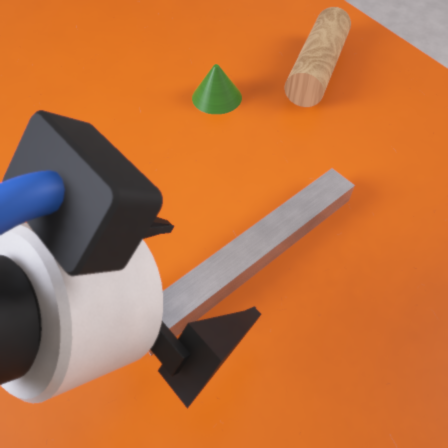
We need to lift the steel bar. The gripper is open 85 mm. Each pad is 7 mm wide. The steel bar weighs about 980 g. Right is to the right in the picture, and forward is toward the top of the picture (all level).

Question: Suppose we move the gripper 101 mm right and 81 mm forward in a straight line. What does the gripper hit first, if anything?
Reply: Nothing
